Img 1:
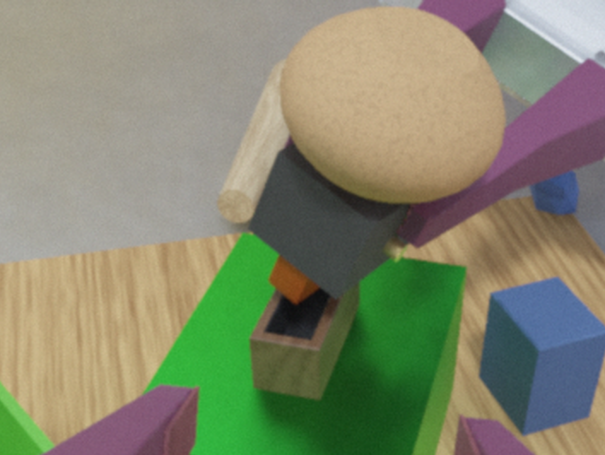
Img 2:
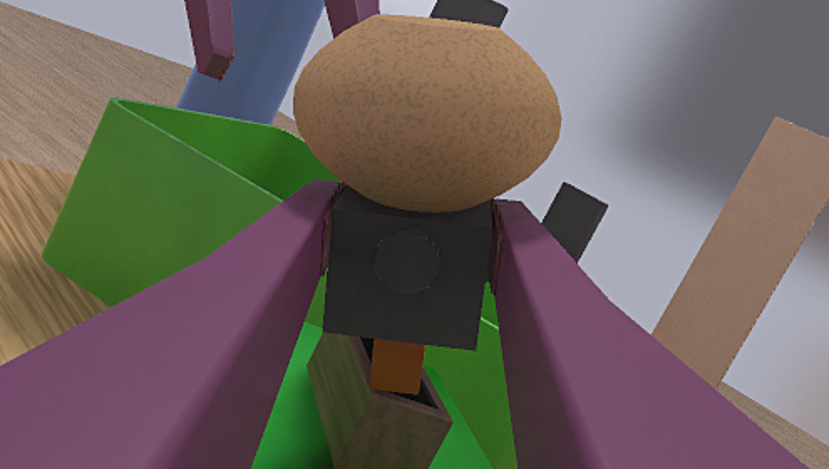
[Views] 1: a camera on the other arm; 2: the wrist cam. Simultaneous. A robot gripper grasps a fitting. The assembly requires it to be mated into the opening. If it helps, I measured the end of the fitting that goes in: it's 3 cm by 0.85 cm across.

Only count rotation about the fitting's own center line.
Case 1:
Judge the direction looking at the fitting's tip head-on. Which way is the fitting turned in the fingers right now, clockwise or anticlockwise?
anticlockwise
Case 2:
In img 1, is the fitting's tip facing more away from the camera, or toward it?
away
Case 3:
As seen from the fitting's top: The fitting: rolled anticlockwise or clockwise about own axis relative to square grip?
clockwise
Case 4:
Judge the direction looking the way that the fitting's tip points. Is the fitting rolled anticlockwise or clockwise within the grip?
clockwise
